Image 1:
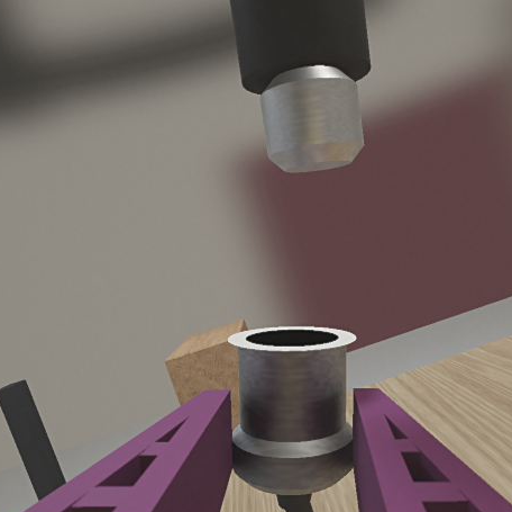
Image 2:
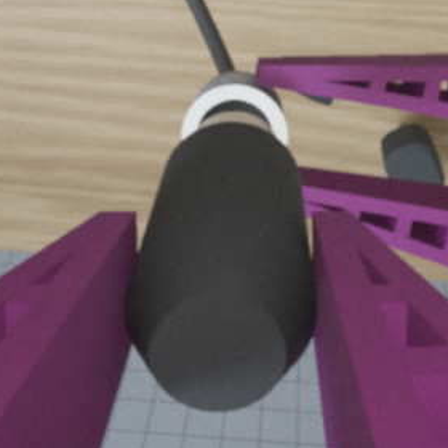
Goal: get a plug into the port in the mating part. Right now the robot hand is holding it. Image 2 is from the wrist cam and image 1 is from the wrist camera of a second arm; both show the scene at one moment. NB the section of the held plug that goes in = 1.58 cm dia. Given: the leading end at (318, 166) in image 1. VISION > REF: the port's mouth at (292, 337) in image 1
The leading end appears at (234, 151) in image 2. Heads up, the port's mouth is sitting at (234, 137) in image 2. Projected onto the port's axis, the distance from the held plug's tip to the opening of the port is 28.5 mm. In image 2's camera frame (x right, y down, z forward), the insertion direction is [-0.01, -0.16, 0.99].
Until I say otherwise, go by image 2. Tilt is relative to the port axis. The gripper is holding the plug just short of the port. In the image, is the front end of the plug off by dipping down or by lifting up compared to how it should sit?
up
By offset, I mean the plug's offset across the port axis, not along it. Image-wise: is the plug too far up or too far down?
Too far up
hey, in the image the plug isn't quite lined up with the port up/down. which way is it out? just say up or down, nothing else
up
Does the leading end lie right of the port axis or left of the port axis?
right
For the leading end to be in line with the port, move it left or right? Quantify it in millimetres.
1 mm left
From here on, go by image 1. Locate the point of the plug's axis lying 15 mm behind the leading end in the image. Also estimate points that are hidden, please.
(305, 71)
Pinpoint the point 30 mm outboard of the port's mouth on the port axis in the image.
(290, 158)
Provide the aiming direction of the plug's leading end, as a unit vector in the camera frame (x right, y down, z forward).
[0.13, 0.98, 0.15]
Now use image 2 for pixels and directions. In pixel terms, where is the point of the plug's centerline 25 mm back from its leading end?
(228, 221)
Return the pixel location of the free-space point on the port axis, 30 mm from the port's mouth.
(228, 179)
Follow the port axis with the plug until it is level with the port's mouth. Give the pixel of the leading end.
(239, 116)
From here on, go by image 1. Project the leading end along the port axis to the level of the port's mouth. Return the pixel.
(318, 337)
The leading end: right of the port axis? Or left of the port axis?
right
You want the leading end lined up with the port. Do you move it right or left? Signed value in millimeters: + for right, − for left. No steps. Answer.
-5
